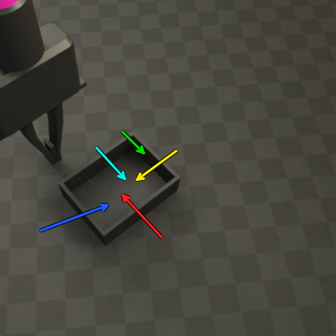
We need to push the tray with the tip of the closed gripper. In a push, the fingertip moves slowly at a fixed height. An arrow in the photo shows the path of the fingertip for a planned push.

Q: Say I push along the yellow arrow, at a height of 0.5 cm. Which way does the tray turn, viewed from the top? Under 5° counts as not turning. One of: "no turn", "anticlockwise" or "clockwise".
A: no turn

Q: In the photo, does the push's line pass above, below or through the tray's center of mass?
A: Through it

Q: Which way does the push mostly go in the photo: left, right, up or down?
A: left

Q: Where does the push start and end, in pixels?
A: From (176, 151) to (137, 179)
